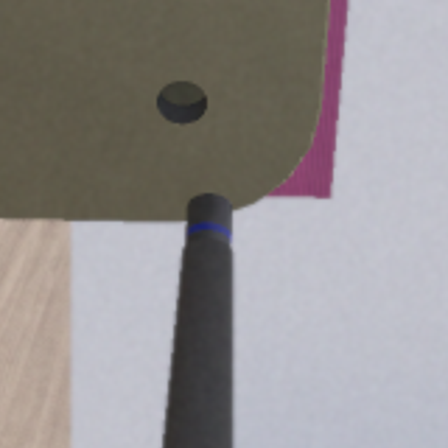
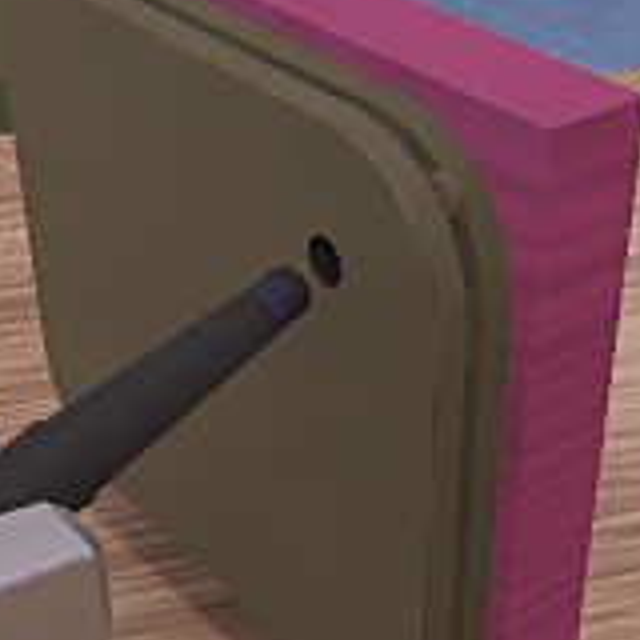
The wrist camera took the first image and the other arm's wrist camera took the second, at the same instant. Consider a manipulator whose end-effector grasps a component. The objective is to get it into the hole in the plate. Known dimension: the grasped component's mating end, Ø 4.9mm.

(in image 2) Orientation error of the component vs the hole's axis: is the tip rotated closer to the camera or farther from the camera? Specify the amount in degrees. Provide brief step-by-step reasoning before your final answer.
If it were straight, the component would be seen about 59° from end-on
It's seen about 46° from end-on
Its rear end leans 59 - 46 = 13° closer to the camera, so its tip points farther from the camera
Answer: Farther, 13°
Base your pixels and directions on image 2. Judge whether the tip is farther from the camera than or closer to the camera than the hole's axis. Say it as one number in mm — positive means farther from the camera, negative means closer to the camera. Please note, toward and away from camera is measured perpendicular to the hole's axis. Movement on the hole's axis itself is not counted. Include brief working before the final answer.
Image 2: tip at (291, 289), hole at (324, 261)
Image 1: tip at (209, 206), hole at (182, 102)
Let g be the gap along the axis, d the offset away from image 2's camera, and s the offset downward in image 2
s ≈ 1.3 mm
In image 2 it looks 3.8 mm out along the axis: 0.84 g + 0.54 d = 3.8
In image 1 it looks 10.7 mm out along the axis: 0.55 g - 0.67 d + 0.5 s = 10.7
Solving: g = 9.3 mm, d = -7.4 mm
Answer: -7.4
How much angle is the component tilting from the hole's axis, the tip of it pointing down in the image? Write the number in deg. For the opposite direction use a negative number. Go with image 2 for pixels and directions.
-11
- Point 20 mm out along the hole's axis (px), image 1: (176, 215)
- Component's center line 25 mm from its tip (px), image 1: (199, 417)
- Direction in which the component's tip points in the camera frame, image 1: [0.04, -0.83, 0.55]
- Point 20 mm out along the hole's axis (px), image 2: (152, 327)
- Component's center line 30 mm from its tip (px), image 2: (66, 459)
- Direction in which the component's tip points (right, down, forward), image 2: [0.52, -0.51, 0.68]
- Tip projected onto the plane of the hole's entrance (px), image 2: (369, 258)
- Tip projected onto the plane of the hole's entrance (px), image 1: (210, 155)
